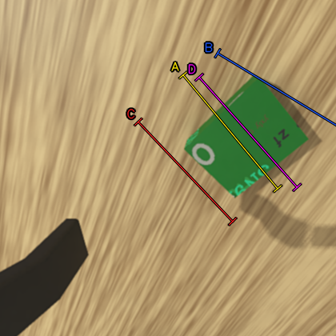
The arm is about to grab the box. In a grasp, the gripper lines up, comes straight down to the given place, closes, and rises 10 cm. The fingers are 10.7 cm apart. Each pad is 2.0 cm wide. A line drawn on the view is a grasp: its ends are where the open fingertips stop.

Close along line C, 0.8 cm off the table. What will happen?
The fingers miss it, and close on air.
